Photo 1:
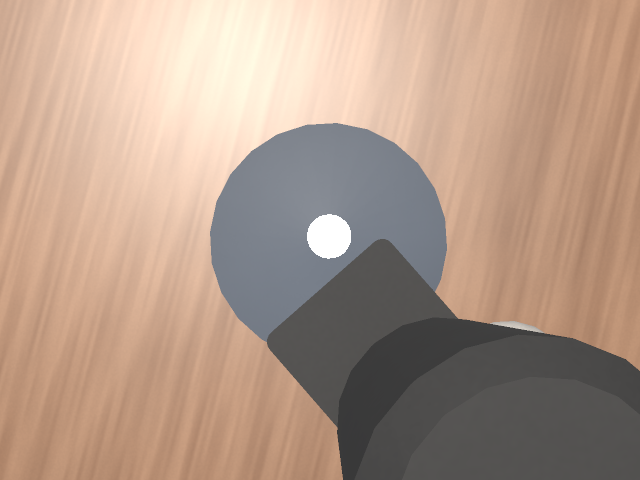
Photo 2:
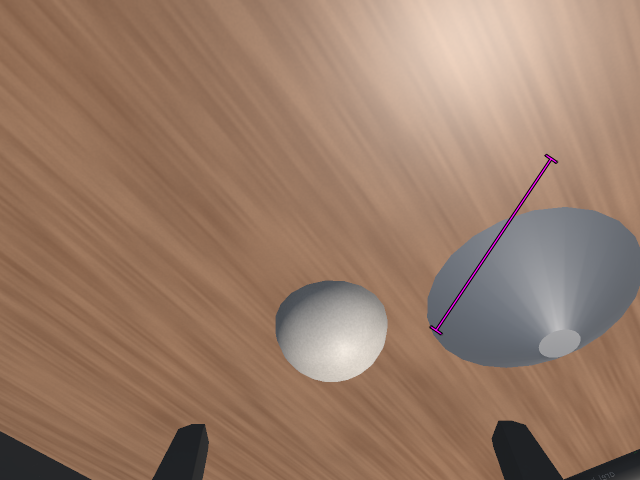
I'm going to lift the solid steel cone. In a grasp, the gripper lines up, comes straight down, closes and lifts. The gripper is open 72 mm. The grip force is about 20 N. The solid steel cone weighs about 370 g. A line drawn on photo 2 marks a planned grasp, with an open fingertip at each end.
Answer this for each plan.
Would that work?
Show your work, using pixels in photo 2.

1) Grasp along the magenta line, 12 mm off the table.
Open fingertips: [436, 330] and [551, 158]
Way in: clear.
Between the pads: nothing. They close 5 mm short of it.
Answer: No
